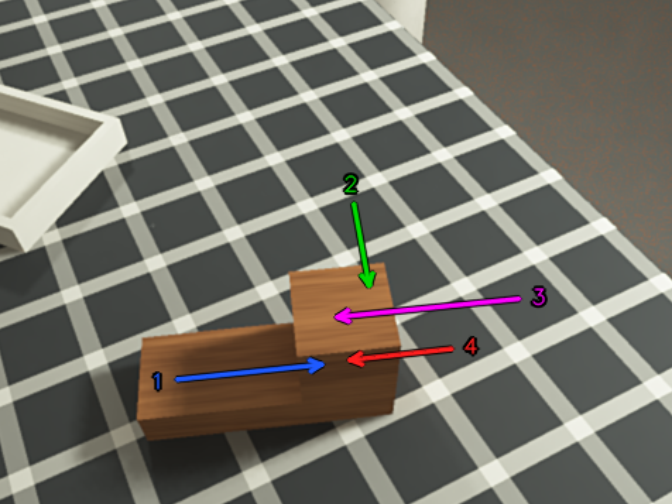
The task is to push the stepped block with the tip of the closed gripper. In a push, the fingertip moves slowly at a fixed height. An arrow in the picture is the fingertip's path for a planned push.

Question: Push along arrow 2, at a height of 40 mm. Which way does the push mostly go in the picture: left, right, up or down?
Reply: down

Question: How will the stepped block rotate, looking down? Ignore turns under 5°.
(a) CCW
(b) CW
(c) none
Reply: b
